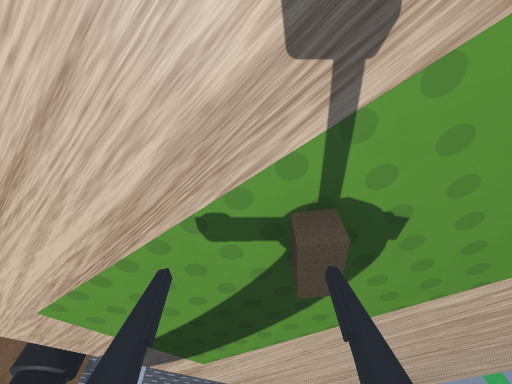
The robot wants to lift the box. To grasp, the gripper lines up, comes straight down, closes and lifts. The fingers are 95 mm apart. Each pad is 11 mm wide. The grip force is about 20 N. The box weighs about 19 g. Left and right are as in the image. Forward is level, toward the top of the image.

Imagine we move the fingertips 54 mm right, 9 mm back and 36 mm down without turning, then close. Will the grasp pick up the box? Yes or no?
Yes

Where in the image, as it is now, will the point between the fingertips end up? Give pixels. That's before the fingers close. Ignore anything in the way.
(319, 234)
